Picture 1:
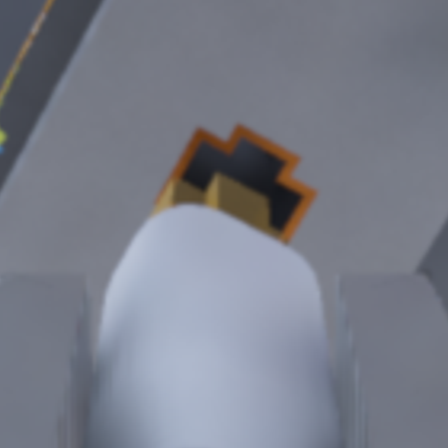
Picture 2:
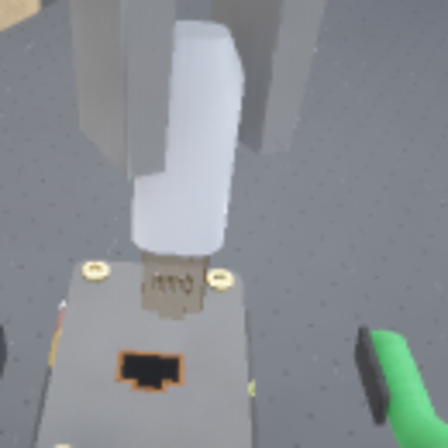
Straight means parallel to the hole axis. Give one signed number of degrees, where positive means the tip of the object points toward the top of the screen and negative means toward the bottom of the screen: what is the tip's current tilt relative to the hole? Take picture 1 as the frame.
5
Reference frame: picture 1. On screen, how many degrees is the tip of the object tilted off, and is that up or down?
5°, up
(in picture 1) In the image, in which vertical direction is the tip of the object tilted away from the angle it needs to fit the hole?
Up
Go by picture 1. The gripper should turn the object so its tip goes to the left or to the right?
So the tip goes to the left.
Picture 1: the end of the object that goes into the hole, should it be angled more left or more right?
left
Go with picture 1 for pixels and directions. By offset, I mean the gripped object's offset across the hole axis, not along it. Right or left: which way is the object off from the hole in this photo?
It's off to the left.
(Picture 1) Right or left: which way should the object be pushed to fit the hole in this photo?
It should be pushed to the right.
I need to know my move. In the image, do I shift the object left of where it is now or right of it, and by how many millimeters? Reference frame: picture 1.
Right of it, 3.3 mm
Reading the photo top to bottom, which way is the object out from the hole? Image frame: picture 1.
Toward the top
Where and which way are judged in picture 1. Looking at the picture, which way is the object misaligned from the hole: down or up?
Up
